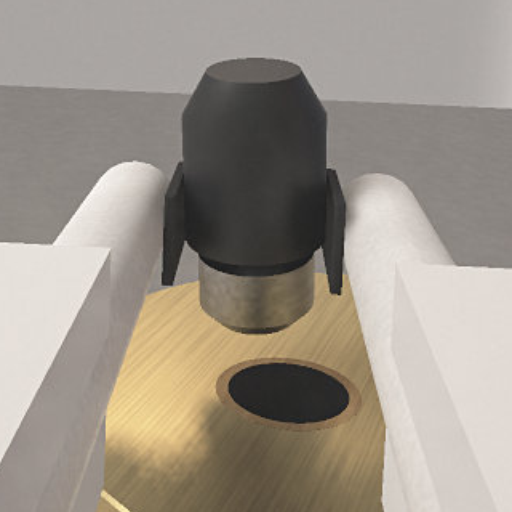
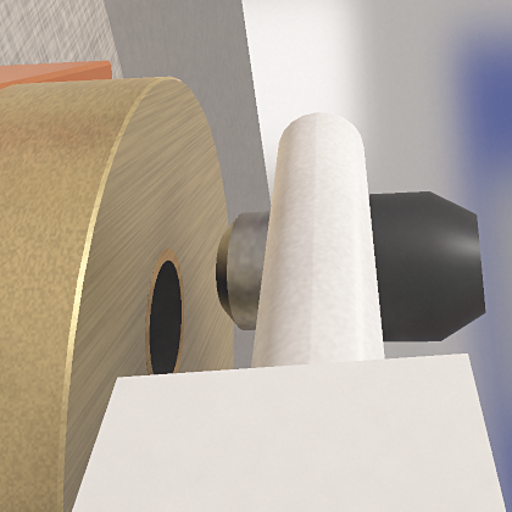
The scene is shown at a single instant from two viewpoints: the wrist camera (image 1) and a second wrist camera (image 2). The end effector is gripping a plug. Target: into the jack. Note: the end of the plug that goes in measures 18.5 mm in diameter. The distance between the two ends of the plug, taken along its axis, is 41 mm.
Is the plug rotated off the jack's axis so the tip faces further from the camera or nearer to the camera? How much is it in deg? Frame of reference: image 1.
Further, 6.6°

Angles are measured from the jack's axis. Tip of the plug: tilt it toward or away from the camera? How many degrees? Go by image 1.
Toward, 6.6°

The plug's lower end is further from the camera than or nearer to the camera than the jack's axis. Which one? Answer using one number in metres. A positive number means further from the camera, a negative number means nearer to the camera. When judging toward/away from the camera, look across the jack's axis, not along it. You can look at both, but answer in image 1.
0.0048

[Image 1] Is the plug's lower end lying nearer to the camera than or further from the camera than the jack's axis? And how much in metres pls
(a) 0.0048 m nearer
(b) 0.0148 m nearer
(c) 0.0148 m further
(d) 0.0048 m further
d

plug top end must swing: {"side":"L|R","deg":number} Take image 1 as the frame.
{"side":"R","deg":4.6}
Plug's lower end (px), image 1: [256, 313]
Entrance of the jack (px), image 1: [288, 391]
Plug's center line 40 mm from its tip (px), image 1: [253, 74]
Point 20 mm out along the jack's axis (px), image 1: [298, 269]
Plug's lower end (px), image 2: [229, 270]
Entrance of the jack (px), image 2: [166, 321]
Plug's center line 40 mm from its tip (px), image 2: [475, 262]
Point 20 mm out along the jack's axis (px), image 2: [289, 318]
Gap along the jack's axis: 0.0102 m
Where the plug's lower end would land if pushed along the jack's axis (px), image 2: [168, 272]
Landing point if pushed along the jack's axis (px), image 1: [252, 373]

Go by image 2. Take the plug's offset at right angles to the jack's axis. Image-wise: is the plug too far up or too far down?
Too far up
